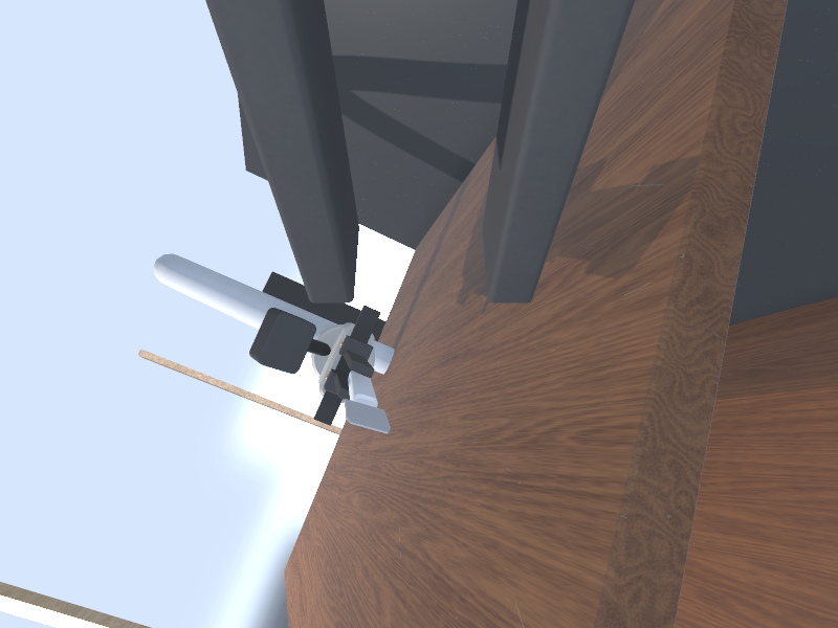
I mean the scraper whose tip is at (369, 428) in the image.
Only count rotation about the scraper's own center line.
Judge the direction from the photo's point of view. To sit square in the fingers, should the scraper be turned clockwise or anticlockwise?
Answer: Clockwise
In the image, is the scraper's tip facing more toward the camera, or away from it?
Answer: Toward
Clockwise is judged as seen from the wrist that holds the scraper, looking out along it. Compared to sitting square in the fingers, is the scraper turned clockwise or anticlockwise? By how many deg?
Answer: 6° clockwise
